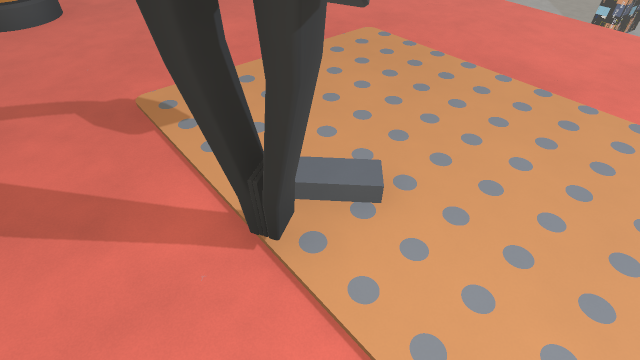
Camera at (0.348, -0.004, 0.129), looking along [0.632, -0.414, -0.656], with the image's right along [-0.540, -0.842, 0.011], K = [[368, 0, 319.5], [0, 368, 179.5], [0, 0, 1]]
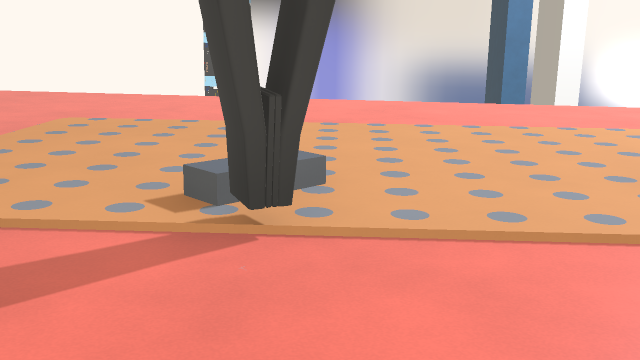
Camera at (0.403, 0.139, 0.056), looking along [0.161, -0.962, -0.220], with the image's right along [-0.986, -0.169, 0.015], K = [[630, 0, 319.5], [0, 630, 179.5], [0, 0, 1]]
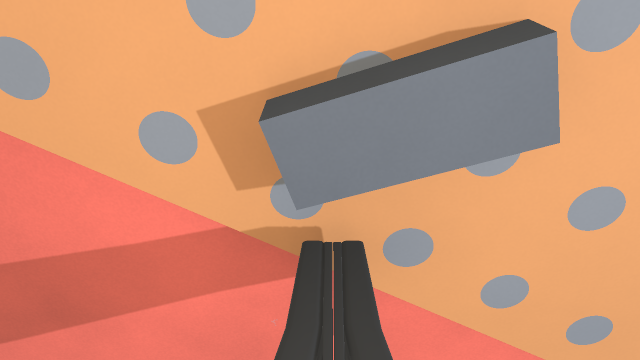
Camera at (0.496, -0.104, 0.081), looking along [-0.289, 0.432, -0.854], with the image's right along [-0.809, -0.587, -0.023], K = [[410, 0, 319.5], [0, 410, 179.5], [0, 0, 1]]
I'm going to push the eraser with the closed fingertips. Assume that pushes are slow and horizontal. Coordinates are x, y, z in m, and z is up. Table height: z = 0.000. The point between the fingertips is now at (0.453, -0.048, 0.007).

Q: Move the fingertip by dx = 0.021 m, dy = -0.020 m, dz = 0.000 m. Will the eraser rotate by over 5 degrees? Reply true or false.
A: true
